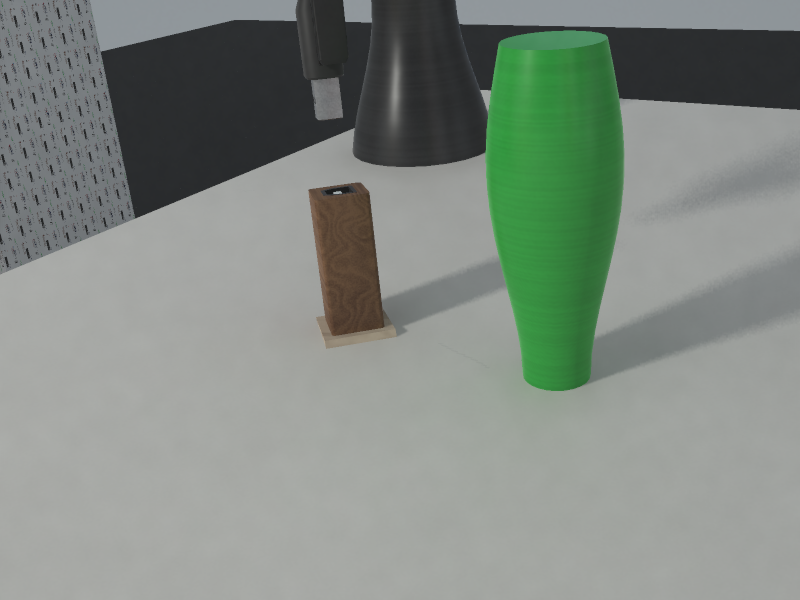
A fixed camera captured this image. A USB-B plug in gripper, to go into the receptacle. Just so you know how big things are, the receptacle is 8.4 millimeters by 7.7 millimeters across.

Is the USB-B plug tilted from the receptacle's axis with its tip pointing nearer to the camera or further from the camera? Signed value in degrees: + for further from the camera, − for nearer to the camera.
0
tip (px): [329, 118]
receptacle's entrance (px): [338, 191]
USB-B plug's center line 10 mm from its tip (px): [324, 83]
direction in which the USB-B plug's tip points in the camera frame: [0.10, 0.94, 0.33]
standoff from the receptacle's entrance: 22.1 mm
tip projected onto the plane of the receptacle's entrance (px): [338, 191]
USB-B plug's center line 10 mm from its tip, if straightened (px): [324, 83]
